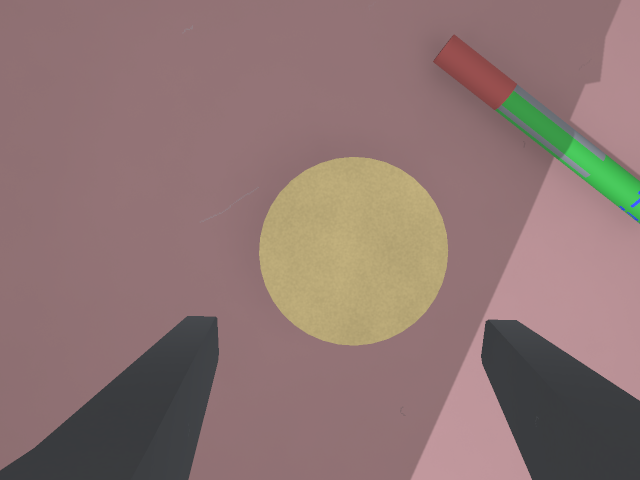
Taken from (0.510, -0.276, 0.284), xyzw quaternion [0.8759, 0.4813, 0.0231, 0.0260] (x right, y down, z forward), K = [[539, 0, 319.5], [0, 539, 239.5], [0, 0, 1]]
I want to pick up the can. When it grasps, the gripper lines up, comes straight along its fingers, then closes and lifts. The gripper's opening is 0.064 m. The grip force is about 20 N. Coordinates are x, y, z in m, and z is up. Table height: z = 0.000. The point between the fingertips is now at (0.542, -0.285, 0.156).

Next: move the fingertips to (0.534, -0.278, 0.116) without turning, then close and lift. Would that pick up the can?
Yes.

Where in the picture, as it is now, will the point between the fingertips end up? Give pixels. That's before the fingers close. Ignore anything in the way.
(347, 272)
